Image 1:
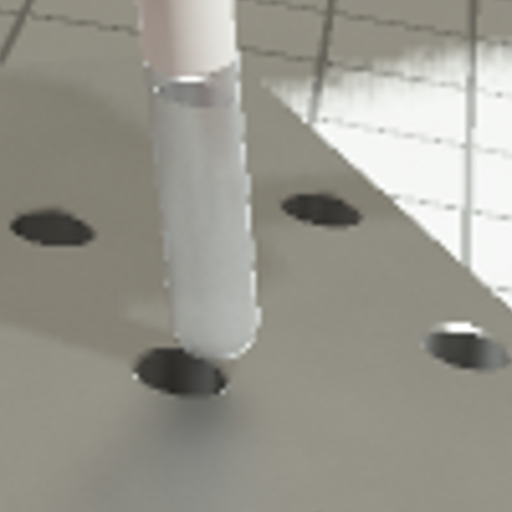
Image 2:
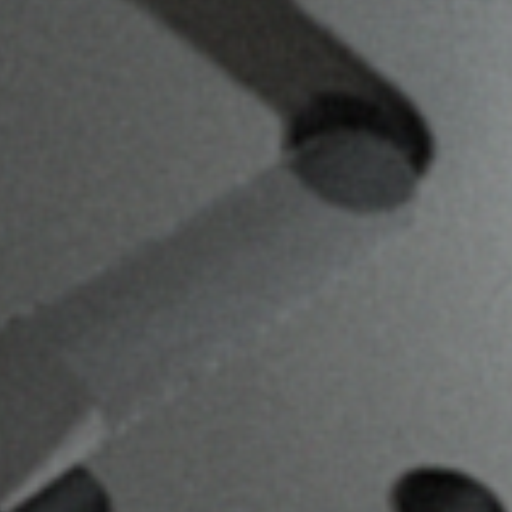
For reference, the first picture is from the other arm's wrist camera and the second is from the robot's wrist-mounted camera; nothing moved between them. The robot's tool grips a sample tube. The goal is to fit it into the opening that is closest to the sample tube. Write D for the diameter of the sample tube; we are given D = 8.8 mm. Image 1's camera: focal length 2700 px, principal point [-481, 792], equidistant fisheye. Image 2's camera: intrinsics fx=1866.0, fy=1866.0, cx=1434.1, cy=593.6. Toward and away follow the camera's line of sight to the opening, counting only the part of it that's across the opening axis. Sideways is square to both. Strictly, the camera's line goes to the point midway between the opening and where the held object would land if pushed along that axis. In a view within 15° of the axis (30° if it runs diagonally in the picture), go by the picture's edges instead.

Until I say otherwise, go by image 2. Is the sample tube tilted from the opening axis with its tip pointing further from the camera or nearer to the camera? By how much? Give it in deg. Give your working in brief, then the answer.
If it were straight, the sample tube would be seen about 35° from end-on
It's seen about 47° from end-on
Its rear end leans 47 - 35 = 12° further from the camera, so its tip points nearer to the camera
Answer: Nearer, 12°
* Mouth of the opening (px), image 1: [181, 372]
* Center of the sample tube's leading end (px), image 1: [217, 353]
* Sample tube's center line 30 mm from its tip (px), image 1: [194, 95]
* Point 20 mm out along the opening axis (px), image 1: [206, 191]
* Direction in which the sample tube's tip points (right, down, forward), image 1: [0.22, 0.71, 0.67]
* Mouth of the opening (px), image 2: [349, 154]
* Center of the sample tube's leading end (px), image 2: [390, 166]
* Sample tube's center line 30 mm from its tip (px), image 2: [93, 359]
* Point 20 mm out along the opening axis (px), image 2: [224, 269]
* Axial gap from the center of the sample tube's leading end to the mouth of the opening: 1.8 mm
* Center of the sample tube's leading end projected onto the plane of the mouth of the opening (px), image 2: [399, 157]
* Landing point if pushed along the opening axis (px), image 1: [214, 368]
